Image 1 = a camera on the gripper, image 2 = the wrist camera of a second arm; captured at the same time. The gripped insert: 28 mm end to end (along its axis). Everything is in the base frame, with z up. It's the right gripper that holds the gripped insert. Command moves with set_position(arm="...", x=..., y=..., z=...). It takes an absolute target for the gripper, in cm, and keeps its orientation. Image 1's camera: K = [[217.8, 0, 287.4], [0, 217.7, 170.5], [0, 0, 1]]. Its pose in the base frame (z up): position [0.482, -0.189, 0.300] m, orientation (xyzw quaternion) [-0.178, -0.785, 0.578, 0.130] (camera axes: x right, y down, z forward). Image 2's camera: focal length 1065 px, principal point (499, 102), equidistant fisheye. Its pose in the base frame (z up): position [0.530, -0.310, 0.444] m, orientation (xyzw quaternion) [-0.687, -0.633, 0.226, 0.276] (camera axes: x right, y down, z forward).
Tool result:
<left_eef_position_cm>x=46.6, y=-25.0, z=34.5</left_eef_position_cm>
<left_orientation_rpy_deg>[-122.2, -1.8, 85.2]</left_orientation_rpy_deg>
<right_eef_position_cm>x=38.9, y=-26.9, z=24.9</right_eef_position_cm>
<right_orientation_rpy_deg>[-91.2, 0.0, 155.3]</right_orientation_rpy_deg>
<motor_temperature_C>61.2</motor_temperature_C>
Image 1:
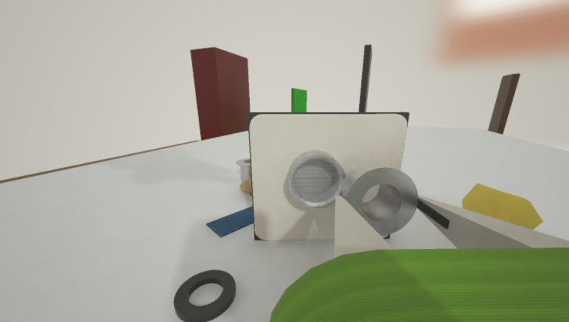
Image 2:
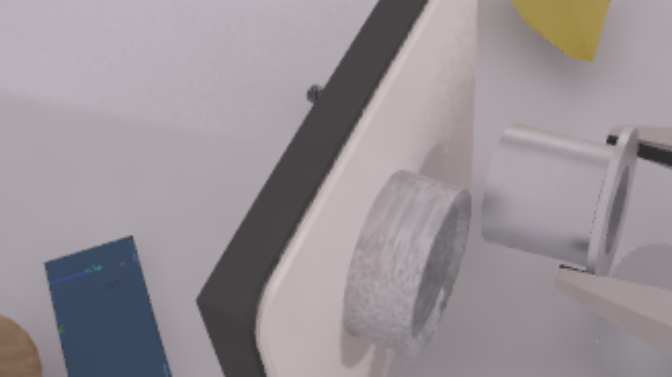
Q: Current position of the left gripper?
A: x=46.6, y=-25.0, z=34.5
